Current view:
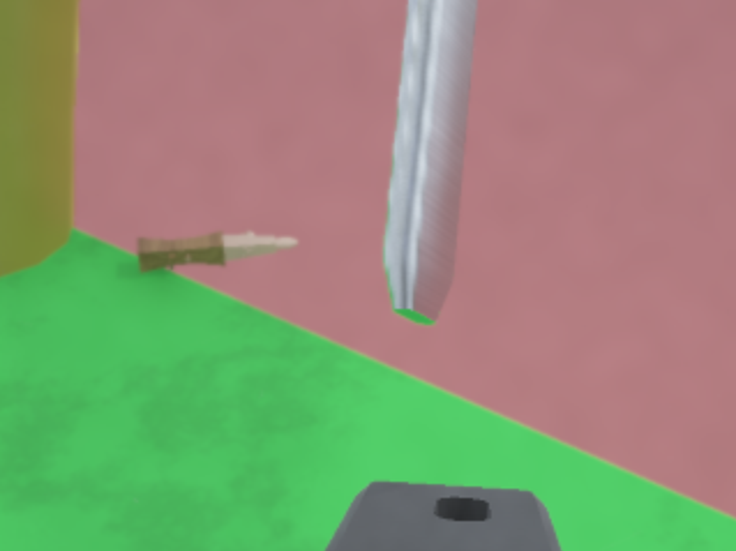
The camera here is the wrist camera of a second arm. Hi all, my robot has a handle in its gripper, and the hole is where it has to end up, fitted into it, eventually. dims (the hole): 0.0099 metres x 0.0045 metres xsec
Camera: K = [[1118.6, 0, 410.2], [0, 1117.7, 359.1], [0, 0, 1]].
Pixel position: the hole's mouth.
(462, 508)
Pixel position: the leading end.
(414, 316)
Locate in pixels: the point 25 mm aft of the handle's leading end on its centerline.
(440, 34)
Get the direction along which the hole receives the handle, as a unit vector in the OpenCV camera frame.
[-0.05, 1.00, 0.06]
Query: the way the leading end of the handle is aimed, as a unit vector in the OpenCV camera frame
[-0.09, 0.98, -0.20]
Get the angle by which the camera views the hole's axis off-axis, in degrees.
79°
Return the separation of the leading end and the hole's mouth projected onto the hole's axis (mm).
15.4 mm
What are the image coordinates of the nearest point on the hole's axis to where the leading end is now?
(473, 320)
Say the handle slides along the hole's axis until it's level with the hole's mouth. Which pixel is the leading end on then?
(404, 504)
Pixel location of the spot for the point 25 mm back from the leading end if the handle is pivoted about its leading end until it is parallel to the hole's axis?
(431, 3)
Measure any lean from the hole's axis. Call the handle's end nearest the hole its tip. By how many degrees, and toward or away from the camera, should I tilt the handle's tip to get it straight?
15 degrees, away from the camera.
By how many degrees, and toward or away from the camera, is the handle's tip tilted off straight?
15 degrees, toward the camera.
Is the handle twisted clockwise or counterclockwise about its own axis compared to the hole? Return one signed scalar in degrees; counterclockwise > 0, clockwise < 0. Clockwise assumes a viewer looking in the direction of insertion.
-27
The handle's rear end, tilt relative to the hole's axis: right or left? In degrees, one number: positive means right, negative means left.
2
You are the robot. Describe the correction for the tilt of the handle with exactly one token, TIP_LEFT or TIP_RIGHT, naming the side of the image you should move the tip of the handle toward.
TIP_RIGHT
